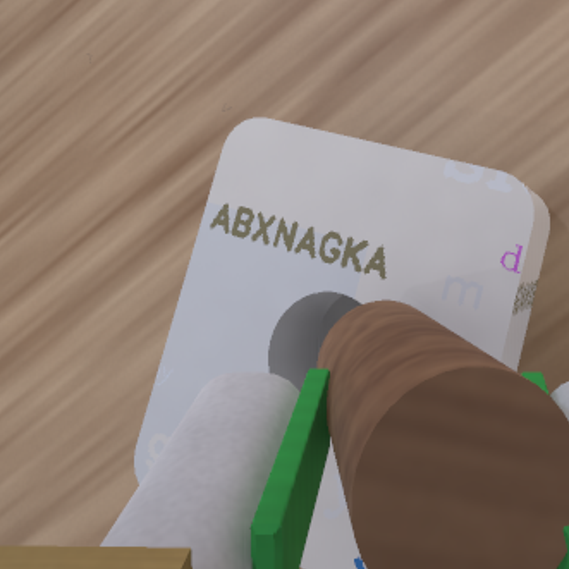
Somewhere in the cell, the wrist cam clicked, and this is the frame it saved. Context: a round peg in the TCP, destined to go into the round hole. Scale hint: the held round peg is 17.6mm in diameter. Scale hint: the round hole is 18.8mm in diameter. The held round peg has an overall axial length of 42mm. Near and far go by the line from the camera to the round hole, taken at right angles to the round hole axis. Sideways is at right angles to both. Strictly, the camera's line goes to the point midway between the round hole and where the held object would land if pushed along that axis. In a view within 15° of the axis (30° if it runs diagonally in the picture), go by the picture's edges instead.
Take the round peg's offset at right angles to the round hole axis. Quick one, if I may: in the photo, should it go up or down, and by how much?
Up, 4 mm
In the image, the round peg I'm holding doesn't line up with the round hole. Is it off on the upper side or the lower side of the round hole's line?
lower
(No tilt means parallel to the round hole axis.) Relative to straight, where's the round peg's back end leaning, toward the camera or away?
It's leaning toward the camera.
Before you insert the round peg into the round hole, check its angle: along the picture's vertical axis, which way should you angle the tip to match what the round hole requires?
Down
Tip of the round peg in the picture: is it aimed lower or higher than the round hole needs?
higher
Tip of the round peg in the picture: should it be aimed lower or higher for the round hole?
lower
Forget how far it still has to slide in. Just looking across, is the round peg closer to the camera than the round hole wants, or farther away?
closer
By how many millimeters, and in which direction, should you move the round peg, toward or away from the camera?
10 mm away from the camera
